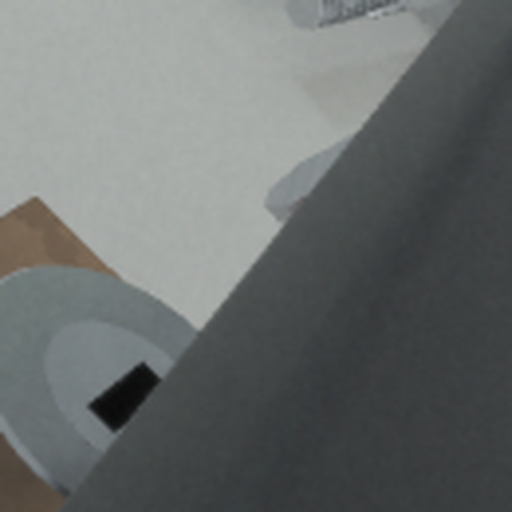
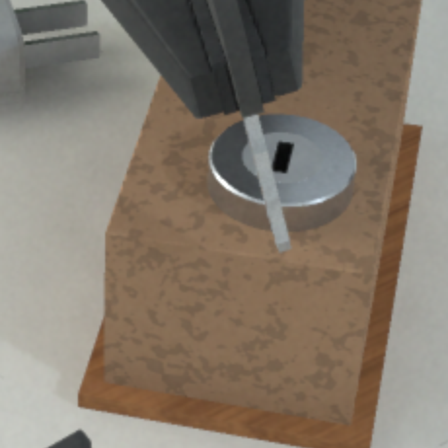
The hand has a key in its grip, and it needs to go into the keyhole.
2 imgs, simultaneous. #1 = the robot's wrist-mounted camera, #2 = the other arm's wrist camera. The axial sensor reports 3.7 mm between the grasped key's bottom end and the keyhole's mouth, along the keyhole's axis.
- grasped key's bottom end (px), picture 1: (274, 206)
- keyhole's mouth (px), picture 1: (128, 396)
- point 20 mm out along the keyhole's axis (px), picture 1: (295, 211)
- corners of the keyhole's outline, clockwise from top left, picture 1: (85, 406), (142, 360), (169, 387), (114, 434)
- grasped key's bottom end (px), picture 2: (283, 246)
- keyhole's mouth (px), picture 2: (282, 157)
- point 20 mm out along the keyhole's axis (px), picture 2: (291, 62)
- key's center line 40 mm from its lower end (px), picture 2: (230, 39)
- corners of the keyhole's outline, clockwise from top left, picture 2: (278, 141), (294, 143), (287, 173), (270, 171)
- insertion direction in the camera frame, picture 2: [0.04, 0.74, 0.67]
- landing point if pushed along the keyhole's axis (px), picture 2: (282, 263)
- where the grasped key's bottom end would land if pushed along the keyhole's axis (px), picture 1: (247, 236)
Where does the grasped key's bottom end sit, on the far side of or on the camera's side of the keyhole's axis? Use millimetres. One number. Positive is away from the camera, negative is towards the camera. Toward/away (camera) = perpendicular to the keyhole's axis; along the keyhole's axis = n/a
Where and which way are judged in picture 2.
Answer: -27
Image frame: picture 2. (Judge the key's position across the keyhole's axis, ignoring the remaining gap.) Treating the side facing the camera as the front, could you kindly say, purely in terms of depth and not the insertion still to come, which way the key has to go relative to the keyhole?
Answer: Toward the back
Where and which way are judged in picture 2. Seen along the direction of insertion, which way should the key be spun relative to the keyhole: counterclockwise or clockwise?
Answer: It should be spun clockwise.
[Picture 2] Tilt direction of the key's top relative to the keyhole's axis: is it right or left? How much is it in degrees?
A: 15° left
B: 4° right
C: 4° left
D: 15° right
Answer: A
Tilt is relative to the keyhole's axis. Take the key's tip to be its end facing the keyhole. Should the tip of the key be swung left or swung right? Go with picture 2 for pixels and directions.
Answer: It should be swung left.
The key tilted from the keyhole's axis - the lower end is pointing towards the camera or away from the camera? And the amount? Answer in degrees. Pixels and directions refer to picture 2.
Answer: 0°
